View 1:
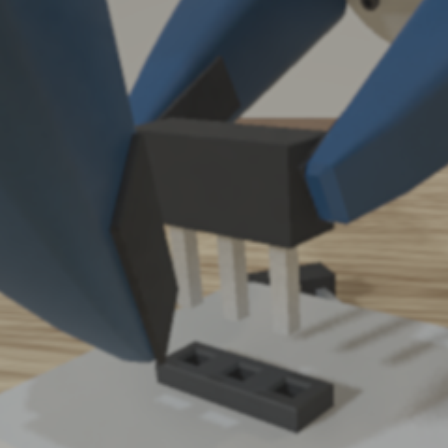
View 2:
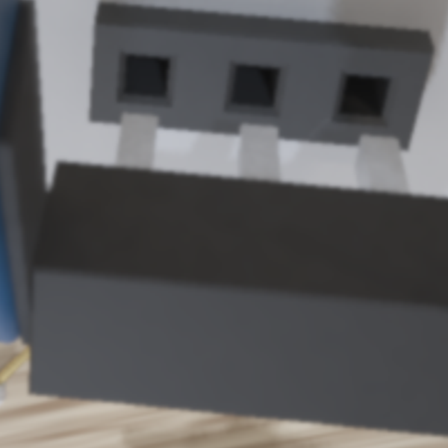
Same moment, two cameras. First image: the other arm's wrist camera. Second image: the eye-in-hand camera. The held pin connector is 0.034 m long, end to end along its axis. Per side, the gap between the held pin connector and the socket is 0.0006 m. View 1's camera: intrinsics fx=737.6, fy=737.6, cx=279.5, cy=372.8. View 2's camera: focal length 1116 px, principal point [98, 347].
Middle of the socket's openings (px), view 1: [240, 371]
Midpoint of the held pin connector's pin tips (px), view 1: [236, 316]
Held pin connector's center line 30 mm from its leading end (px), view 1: [224, 156]
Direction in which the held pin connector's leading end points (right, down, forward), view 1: [0.04, 0.89, 0.46]
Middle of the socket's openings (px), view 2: [255, 88]
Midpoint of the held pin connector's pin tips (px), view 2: [257, 141]
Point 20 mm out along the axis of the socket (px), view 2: [259, 184]
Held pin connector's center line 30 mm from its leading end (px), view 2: [263, 324]
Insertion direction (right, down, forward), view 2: [0.09, -0.63, 0.77]
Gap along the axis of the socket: 11.8 mm
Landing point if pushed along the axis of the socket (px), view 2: [255, 88]
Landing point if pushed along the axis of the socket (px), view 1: [240, 371]

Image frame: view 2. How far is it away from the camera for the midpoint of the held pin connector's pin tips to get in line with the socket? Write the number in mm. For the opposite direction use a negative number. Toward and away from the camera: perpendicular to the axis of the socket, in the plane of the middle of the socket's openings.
0.0

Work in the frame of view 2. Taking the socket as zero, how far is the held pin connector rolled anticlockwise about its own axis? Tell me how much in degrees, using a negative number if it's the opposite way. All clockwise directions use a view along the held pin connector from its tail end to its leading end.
0

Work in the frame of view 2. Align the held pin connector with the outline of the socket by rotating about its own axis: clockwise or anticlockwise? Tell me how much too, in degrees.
0 deg

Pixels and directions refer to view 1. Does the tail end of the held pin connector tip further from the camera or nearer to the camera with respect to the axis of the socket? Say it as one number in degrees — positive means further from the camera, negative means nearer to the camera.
0

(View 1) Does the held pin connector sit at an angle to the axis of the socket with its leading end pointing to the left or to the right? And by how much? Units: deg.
0 deg
